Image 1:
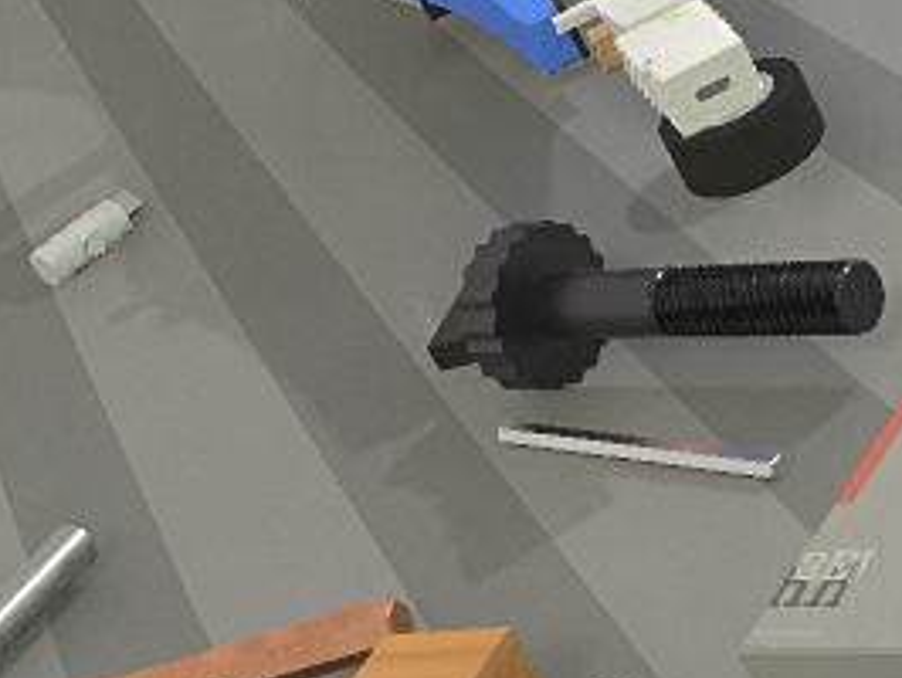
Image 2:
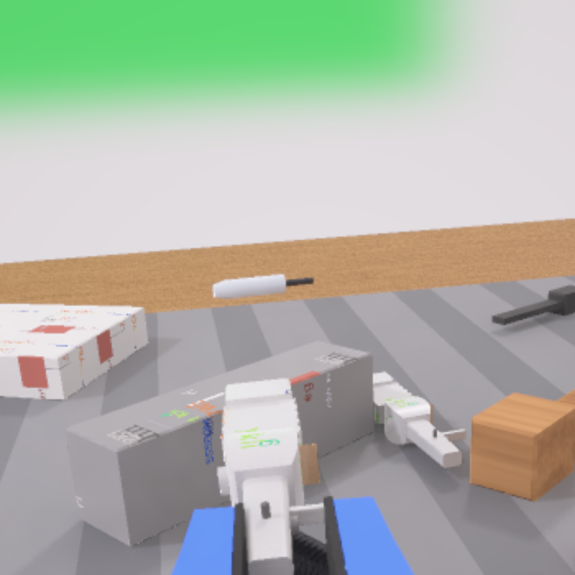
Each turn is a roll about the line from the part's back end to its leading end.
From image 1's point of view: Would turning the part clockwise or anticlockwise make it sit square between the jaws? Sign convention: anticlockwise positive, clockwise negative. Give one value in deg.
2

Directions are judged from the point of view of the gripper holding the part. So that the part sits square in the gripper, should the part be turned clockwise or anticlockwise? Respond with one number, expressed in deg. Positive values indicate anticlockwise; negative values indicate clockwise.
-2
